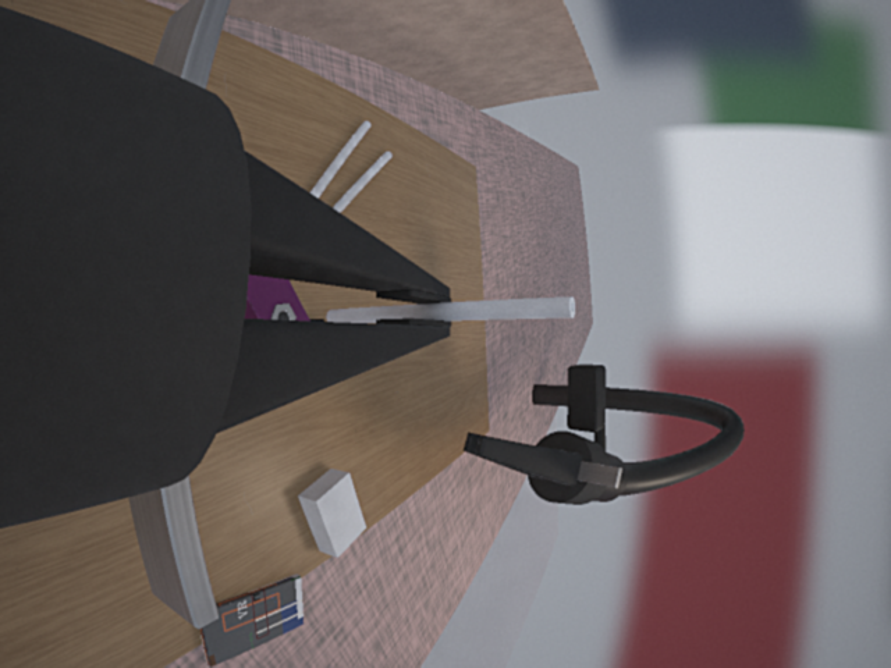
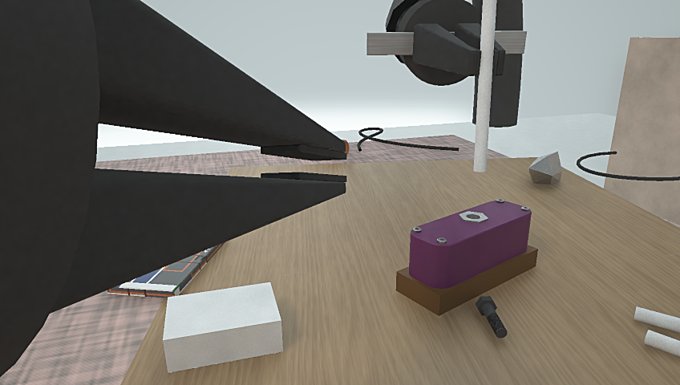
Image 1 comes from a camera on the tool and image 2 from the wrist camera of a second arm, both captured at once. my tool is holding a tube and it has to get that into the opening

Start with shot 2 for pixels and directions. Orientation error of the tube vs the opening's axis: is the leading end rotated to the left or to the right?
right

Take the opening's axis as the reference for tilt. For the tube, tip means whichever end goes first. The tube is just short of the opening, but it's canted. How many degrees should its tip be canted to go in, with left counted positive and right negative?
+2°

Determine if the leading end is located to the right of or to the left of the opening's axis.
right

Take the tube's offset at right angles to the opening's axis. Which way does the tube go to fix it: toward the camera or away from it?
Away from the camera, 4.7 mm.

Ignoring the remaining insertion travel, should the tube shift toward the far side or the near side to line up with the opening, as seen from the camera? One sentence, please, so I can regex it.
It should shift toward the far side.

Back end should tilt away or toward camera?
toward
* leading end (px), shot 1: (332,317)
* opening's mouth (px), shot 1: (284,318)
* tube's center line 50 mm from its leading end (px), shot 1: (414,313)
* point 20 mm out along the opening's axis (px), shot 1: (310,317)
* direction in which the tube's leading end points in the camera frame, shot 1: [-0.85, 0.01, 0.53]
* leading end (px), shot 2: (479,170)
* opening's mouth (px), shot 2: (473,216)
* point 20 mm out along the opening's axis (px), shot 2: (476,184)
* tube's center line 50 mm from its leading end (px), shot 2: (485,81)
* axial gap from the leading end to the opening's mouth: 30.1 mm
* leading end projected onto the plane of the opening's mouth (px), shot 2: (475,219)
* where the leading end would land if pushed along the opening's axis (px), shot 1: (290,318)

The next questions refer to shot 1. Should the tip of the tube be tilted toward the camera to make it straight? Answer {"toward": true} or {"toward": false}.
{"toward": true}

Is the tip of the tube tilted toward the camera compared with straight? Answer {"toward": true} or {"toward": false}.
{"toward": false}
